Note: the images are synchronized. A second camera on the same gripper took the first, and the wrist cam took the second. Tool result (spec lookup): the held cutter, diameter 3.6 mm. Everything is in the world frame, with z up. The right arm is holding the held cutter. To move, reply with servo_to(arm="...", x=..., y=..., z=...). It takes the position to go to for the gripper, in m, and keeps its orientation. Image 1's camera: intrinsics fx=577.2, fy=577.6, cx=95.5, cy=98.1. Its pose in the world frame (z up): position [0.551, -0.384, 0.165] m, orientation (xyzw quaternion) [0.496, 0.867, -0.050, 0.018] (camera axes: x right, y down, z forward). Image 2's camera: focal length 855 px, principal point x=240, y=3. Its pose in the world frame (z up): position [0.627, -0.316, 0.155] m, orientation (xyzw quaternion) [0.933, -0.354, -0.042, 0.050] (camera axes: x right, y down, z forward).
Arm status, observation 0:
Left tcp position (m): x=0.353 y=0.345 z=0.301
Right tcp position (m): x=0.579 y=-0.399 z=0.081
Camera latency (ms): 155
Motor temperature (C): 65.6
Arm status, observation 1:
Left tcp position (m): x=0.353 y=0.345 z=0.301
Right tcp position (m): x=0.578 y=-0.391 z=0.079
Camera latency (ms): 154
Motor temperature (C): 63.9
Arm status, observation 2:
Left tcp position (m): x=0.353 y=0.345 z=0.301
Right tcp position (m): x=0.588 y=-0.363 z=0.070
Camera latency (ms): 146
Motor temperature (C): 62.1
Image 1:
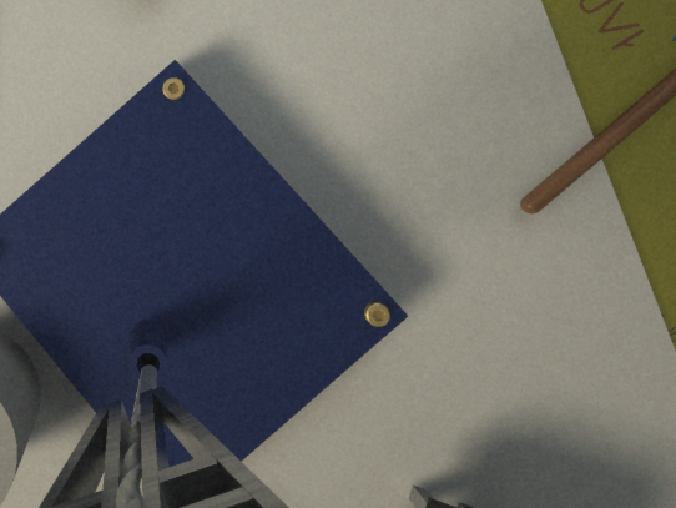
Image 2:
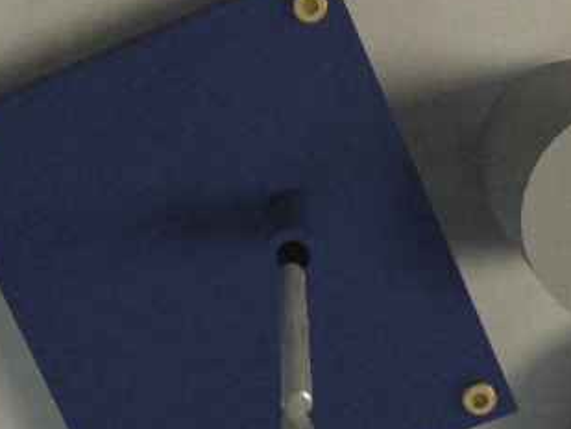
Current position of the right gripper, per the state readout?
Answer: x=0.588 y=-0.363 z=0.070
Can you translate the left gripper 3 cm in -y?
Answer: servo_to(arm="left", x=0.353, y=0.315, z=0.301)
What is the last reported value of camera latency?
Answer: 146 ms
